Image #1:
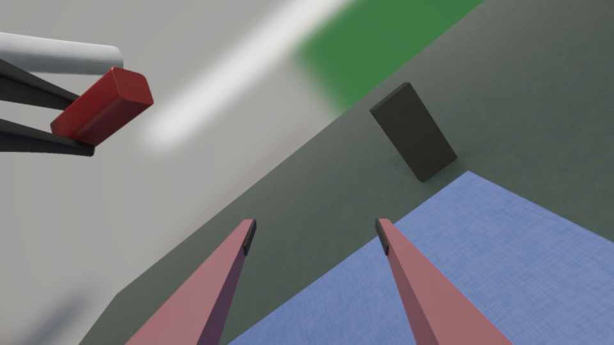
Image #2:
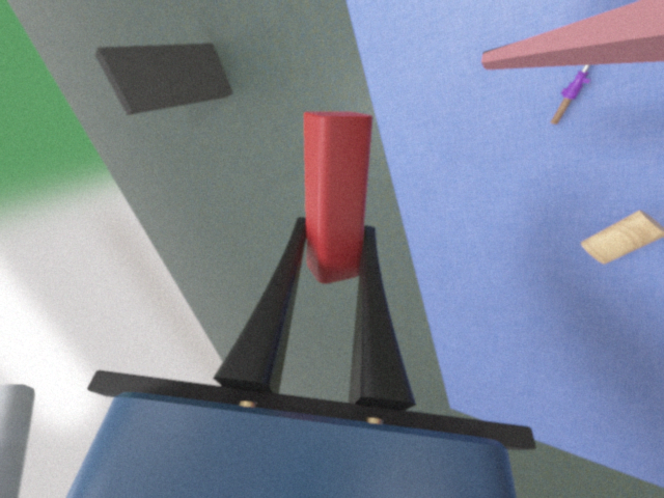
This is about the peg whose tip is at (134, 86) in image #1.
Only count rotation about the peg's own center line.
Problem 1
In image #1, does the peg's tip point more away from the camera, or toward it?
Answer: Toward

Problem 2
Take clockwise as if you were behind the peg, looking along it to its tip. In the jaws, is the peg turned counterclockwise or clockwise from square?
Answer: Clockwise

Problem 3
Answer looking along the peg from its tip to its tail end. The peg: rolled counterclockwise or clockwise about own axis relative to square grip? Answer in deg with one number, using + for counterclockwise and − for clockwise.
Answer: 27
